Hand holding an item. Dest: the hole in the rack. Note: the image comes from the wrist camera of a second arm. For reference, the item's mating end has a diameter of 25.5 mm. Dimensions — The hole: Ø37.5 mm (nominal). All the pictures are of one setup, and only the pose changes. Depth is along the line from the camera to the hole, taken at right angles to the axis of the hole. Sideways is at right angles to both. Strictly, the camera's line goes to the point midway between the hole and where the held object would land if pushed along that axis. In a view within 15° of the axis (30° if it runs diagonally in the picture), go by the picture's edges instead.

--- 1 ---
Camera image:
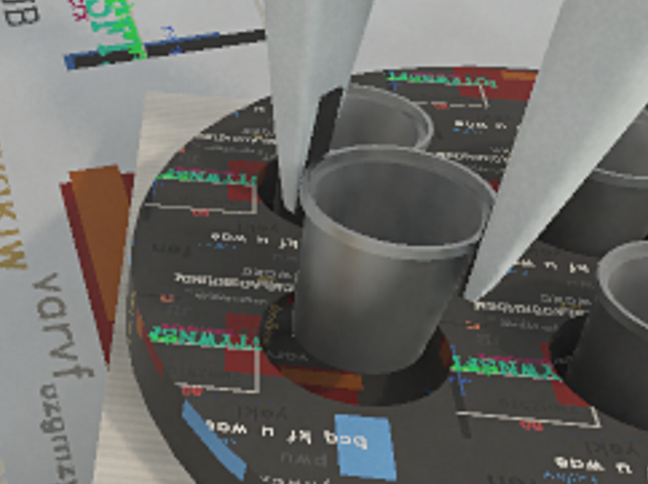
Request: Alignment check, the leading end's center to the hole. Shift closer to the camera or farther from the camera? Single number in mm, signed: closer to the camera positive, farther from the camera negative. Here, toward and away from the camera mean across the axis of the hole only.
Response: 0
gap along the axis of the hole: 3 mm

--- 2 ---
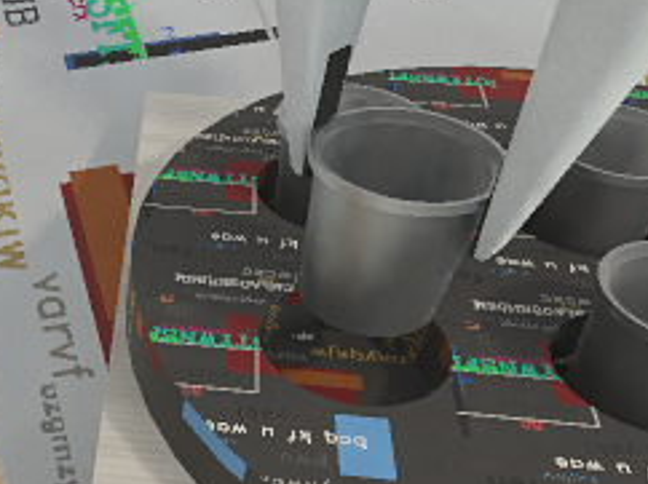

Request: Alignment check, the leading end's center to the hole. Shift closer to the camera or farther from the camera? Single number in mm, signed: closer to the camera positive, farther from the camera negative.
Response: +4
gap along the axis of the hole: 8 mm

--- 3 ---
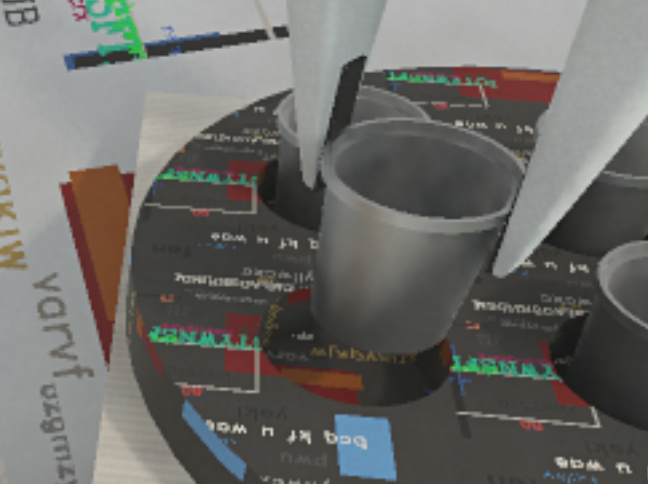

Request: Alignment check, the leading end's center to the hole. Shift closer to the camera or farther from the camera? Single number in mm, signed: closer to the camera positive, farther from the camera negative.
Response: -1
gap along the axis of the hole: 9 mm

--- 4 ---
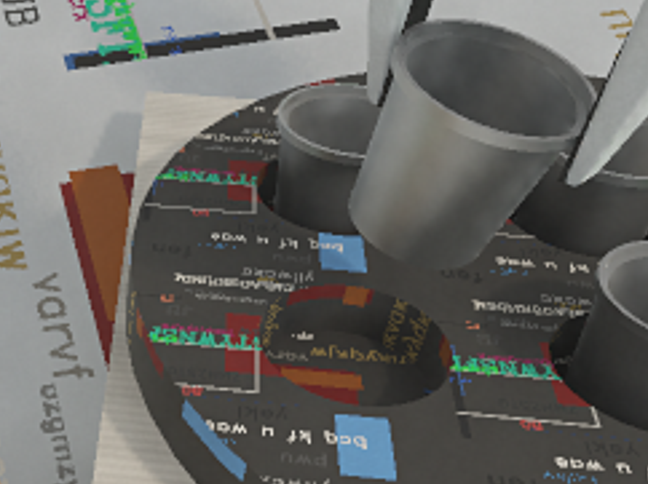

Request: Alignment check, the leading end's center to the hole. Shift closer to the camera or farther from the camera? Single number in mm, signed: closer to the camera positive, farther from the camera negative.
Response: +10
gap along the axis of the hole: 23 mm

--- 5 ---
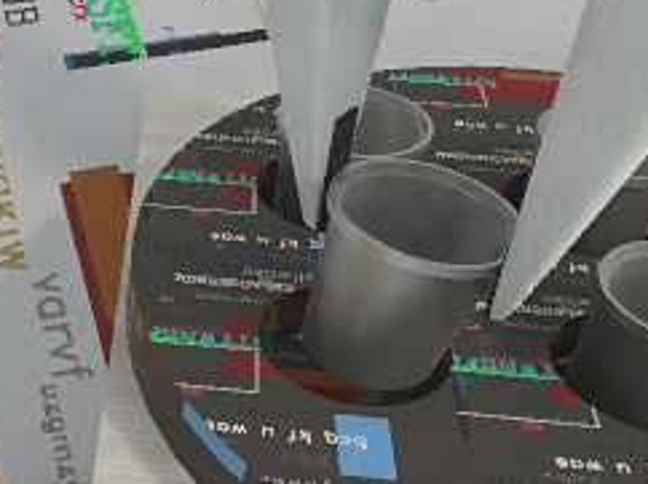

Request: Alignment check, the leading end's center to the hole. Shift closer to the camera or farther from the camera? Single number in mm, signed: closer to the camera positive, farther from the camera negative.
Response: -3
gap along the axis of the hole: 2 mm

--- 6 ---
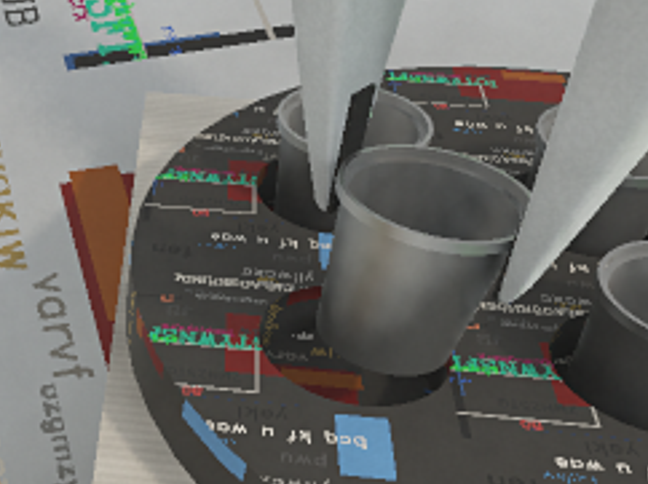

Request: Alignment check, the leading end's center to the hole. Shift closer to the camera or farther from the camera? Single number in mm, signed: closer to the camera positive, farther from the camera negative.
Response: -2
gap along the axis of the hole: 5 mm

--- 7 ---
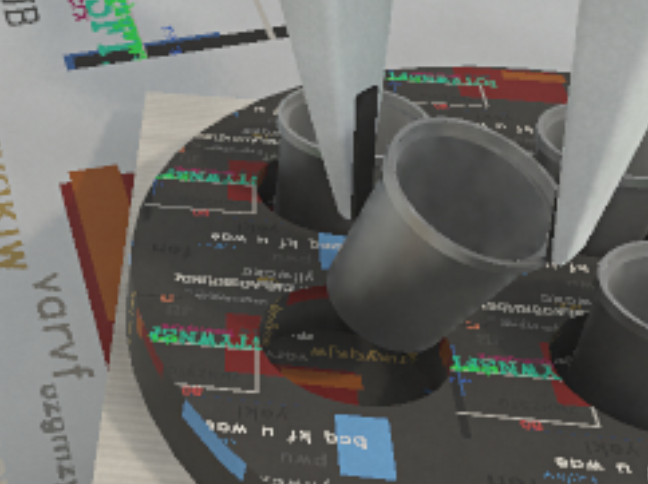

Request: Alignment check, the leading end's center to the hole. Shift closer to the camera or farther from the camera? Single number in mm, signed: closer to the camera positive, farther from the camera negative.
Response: +7
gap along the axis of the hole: 7 mm

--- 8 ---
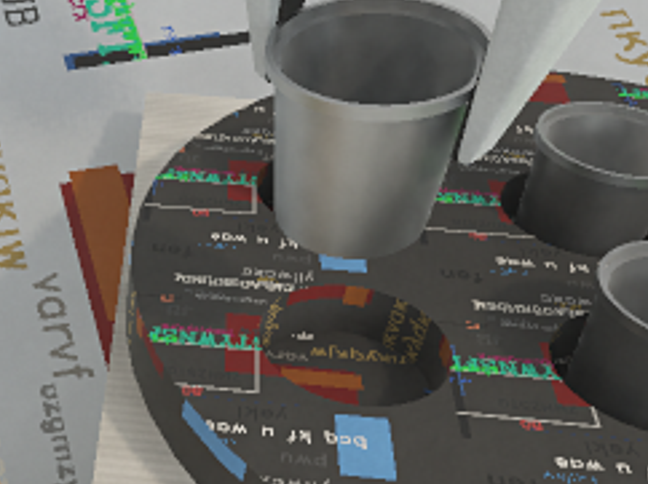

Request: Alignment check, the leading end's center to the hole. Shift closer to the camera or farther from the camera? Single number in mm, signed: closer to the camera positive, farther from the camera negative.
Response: -4
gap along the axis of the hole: 30 mm
